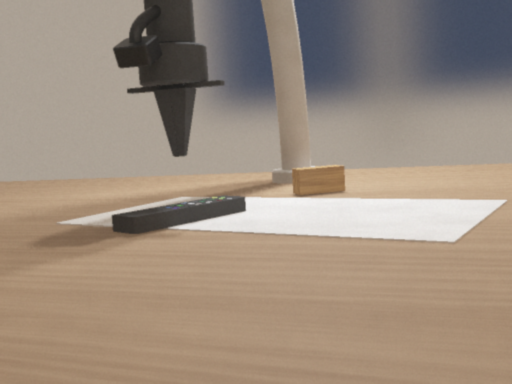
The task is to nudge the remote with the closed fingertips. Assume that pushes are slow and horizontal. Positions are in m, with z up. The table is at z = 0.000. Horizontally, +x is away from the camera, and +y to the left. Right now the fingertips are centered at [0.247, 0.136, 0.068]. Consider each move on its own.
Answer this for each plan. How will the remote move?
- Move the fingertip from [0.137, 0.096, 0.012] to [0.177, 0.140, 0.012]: It slides, and turns clockwise by about 20° (seen from above).
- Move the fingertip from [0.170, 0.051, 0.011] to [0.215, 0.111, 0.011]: It slides, and turns counterclockwise by about 20° (seen from above).
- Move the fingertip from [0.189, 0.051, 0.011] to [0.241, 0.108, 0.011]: It slides, and turns counterclockwise by about 30° (seen from above).
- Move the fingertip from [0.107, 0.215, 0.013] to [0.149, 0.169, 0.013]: It slides along with almost no turn.
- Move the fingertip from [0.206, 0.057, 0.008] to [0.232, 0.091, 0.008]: It slides, and turns counterclockwise by about 20° (seen from above).
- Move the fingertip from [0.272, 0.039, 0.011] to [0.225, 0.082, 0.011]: It slides along with almost no turn.
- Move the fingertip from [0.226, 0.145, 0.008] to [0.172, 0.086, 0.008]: It slides, and turns clockwise by about 45° (seen from above).
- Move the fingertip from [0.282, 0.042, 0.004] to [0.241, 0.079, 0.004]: It slides along with almost no turn.
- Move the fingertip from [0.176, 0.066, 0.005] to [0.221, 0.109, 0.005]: It slides, and turns counterclockwise by about 25° (seen from above).
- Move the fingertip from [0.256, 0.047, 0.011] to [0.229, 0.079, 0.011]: It slides along with almost no turn.
